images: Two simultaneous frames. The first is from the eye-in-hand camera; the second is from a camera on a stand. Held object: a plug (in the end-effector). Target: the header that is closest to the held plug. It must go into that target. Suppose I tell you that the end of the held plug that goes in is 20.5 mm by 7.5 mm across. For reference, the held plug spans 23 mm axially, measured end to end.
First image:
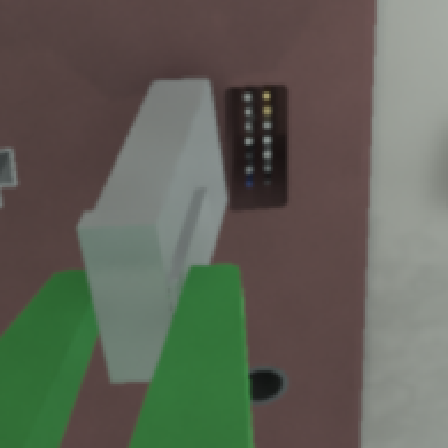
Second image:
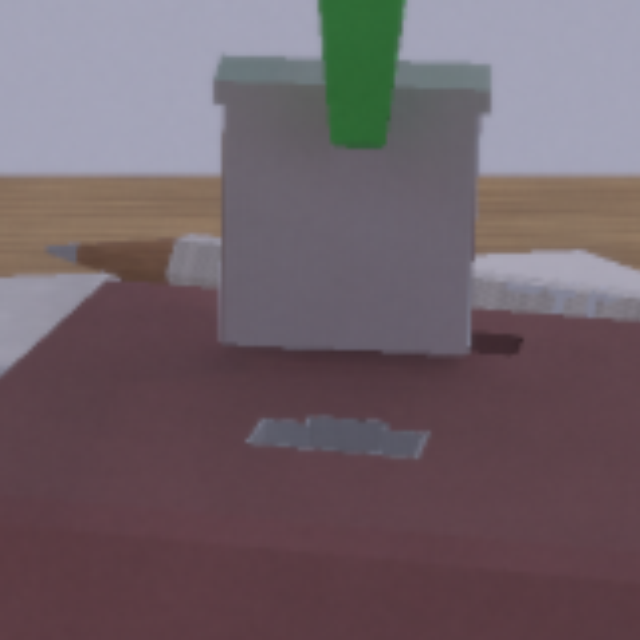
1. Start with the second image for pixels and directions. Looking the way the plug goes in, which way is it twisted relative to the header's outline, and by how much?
Counterclockwise, 5°
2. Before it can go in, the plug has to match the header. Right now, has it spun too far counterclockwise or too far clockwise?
counterclockwise
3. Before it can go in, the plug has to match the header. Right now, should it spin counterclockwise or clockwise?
clockwise
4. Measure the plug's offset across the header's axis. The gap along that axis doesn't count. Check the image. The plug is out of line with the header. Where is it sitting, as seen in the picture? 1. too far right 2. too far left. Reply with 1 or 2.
2
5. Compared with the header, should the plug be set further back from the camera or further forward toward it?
Further back
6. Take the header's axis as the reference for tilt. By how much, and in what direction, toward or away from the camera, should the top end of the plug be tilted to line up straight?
8° away from the camera
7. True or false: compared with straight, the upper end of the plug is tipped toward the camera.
True
